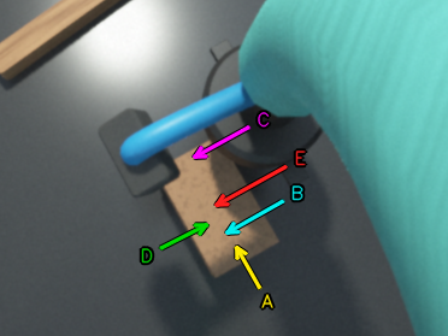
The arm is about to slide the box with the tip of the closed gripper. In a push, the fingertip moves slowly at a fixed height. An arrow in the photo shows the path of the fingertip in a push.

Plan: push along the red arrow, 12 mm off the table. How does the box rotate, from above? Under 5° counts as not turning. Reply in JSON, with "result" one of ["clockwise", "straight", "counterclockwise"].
{"result": "straight"}
